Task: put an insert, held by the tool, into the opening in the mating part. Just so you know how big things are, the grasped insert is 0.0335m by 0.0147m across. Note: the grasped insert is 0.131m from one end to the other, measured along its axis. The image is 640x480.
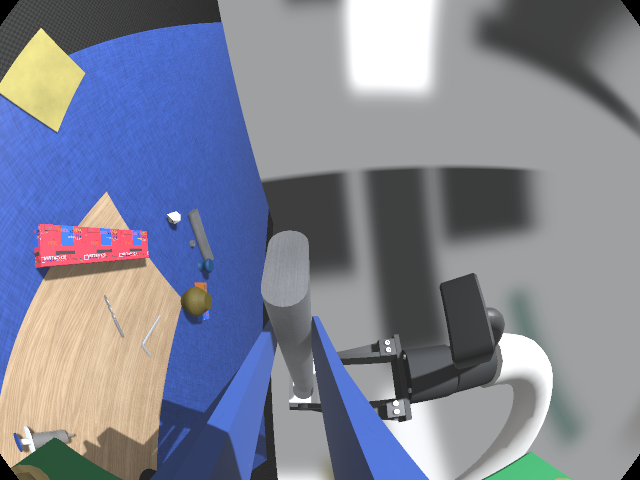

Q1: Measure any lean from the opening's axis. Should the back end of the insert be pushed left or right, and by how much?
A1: Right, 5°

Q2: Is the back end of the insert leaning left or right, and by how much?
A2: Left, 5°
